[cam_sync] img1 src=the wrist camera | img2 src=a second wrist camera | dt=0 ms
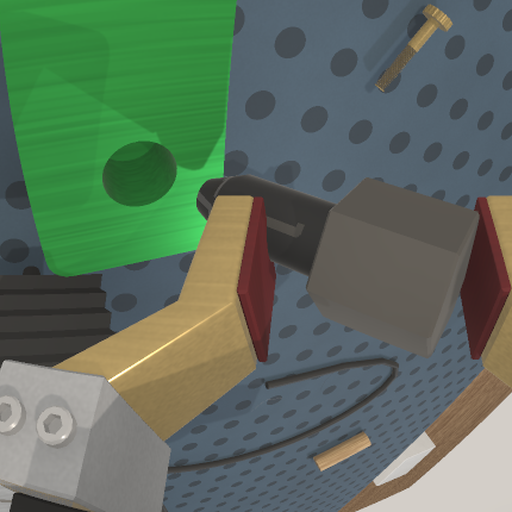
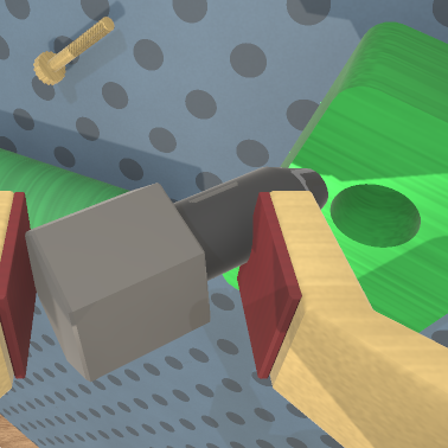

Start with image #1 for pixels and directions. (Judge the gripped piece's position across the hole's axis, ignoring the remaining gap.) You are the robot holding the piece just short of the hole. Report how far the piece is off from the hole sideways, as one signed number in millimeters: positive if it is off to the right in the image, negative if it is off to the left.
+11.6 mm
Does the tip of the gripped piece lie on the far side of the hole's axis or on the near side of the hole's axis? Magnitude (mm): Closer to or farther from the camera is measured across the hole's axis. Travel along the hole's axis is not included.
Far side, 8.0 mm
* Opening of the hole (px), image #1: (140, 175)
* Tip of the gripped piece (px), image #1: (208, 196)
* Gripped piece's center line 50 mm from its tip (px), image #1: (436, 281)
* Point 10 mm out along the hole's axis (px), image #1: (149, 204)
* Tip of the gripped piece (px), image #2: (312, 188)
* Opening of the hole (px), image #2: (373, 216)
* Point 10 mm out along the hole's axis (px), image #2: (363, 251)
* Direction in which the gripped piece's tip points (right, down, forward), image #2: [0.89, -0.34, 0.32]
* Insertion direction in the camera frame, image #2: [0.50, -0.60, 0.62]
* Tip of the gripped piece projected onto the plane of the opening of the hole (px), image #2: (320, 170)
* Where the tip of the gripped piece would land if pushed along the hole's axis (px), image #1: (200, 180)
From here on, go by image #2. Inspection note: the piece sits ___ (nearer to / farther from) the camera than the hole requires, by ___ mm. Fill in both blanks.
Nearer to, 7.4 mm
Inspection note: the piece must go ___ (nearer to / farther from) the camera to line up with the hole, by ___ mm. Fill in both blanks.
Farther from, 7.4 mm
